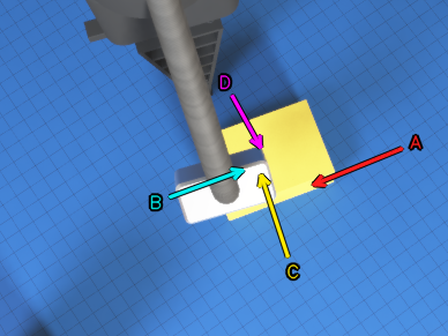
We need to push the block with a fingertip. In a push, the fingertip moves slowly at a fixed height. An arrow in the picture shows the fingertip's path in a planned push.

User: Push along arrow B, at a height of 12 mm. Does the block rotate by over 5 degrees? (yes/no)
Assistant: no
